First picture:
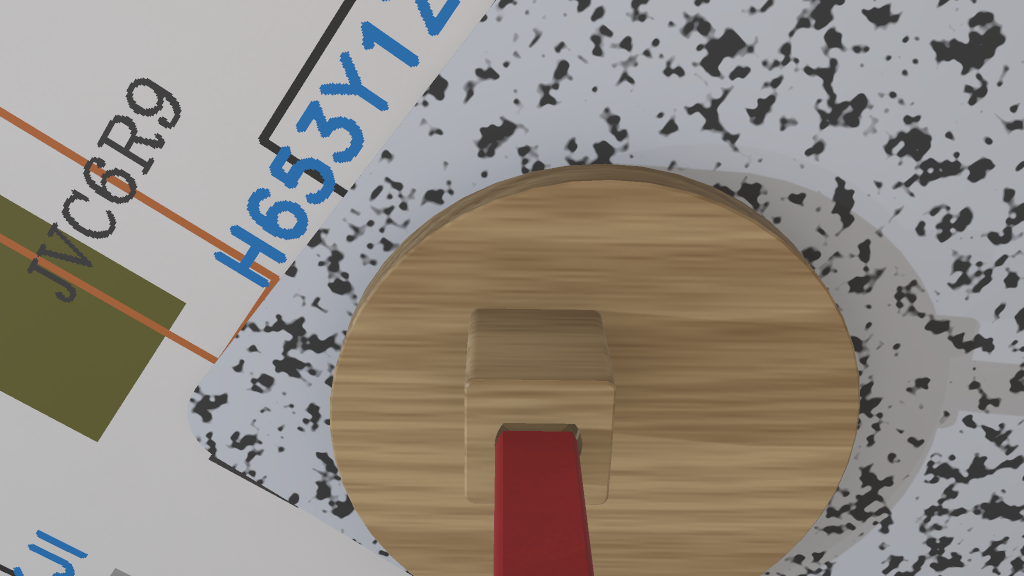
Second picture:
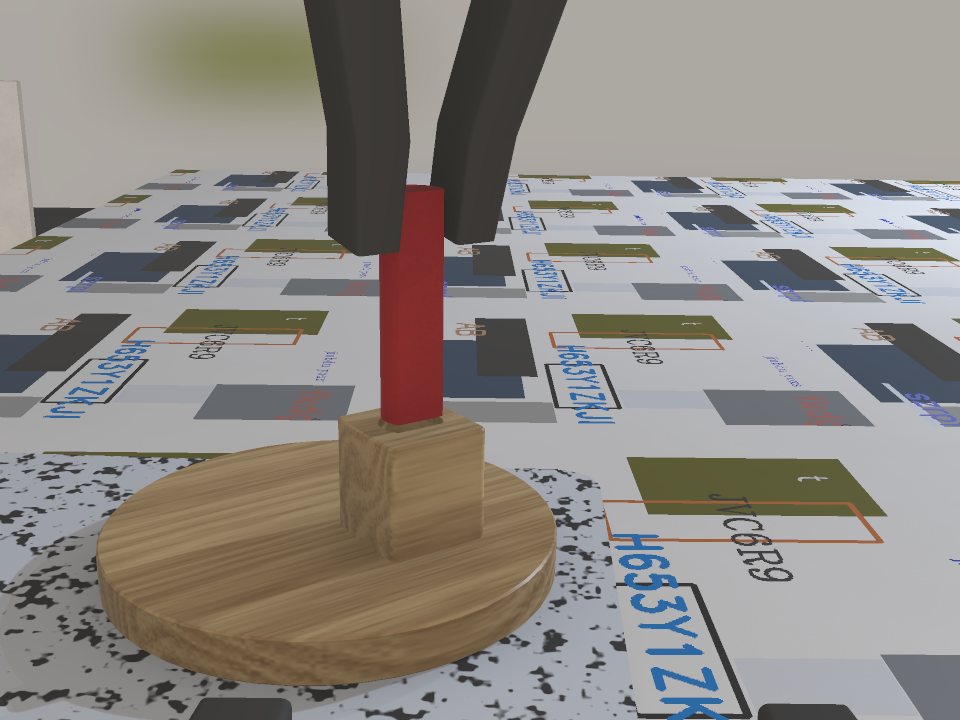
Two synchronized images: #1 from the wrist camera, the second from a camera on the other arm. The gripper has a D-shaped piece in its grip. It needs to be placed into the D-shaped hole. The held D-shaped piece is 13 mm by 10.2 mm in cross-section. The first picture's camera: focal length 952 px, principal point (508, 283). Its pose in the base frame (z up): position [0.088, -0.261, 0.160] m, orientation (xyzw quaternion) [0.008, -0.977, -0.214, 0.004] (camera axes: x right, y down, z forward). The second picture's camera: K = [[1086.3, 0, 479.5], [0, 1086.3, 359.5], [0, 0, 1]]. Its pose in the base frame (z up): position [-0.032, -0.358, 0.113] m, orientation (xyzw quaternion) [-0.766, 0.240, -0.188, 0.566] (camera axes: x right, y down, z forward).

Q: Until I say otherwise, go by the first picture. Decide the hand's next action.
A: It's lined up and straight, so slide it straight in.
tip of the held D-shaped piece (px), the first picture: (536, 451)
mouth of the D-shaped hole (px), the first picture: (538, 445)
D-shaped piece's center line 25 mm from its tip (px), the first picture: (542, 560)
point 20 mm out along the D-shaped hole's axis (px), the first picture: (543, 528)
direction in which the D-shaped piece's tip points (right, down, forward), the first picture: [0.00, -0.42, 0.91]
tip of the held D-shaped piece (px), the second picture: (411, 415)
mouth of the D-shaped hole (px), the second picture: (410, 422)
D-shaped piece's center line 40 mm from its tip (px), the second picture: (411, 226)
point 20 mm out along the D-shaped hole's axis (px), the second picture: (410, 330)
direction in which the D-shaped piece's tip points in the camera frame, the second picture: [-0.02, 0.96, 0.29]
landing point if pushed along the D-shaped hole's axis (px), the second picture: (411, 421)
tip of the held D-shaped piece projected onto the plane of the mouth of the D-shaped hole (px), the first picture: (536, 446)
